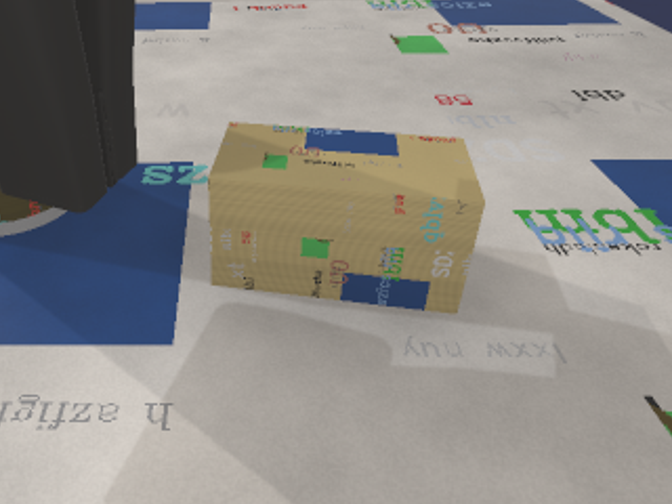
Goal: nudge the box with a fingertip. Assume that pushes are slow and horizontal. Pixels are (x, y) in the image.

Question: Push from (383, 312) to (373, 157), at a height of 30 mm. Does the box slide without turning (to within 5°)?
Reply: No.
